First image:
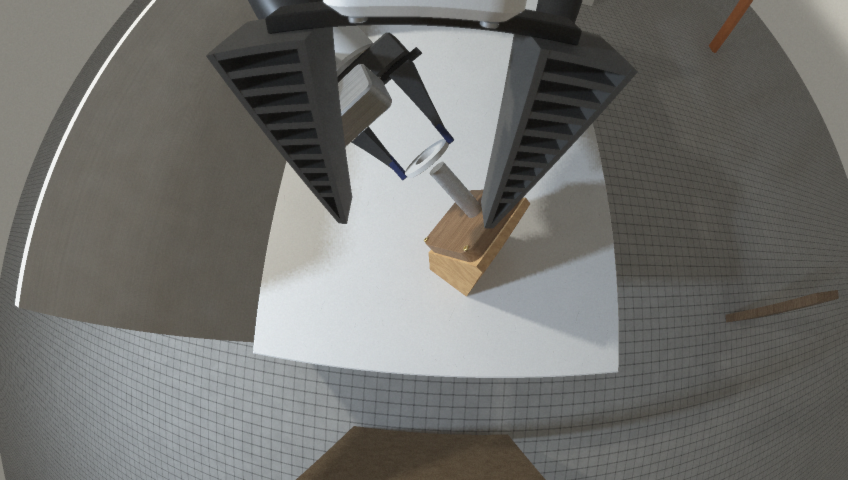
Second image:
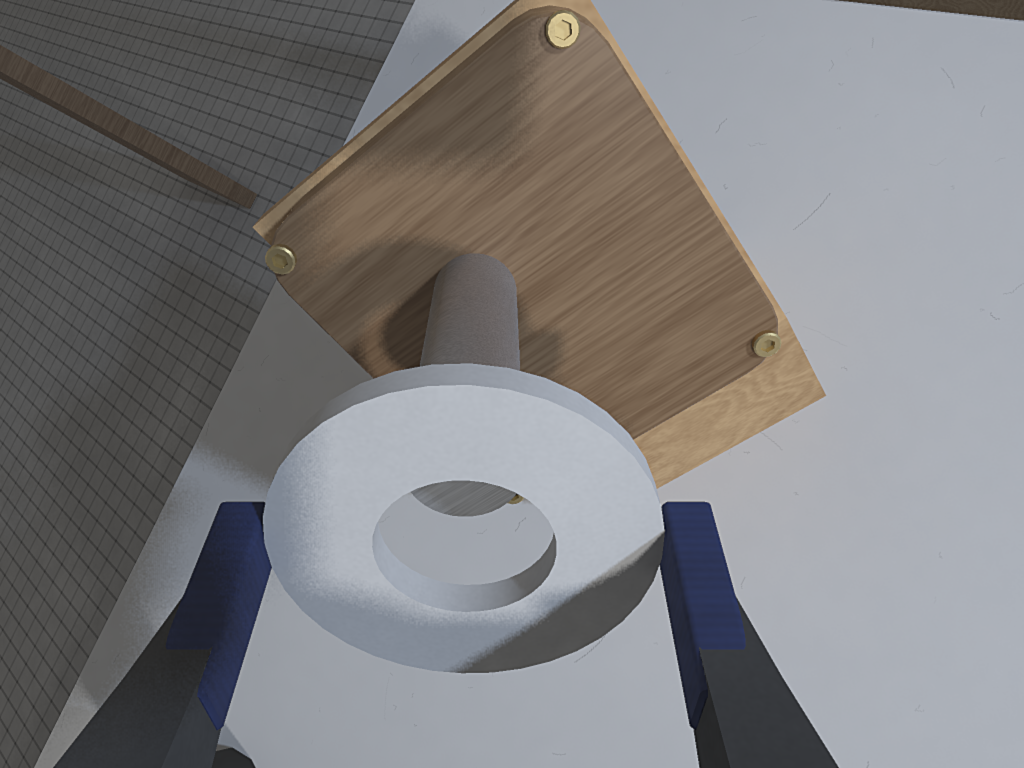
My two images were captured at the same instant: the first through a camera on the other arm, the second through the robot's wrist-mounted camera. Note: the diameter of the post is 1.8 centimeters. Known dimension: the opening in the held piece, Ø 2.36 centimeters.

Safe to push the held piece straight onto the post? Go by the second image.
Yes. It's lined up and straight, so slide it straight on.
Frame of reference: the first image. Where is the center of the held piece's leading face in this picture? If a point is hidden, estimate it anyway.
(428, 160)
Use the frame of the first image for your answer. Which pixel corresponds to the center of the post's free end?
(436, 167)
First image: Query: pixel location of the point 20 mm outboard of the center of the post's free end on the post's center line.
(422, 152)
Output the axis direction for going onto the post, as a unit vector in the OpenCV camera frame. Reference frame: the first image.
[0.66, 0.64, 0.39]
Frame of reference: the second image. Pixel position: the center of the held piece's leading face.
(466, 524)
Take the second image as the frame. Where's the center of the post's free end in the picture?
(463, 470)
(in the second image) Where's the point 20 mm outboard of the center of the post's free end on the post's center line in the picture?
(456, 572)
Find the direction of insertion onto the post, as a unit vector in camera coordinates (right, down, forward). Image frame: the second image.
[-0.01, -0.53, 0.85]
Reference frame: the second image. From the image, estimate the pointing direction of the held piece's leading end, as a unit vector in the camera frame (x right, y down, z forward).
[0.00, -0.55, 0.84]
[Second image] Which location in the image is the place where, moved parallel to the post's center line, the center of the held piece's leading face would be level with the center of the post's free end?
(469, 471)
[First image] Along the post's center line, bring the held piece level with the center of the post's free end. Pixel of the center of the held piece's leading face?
(435, 168)
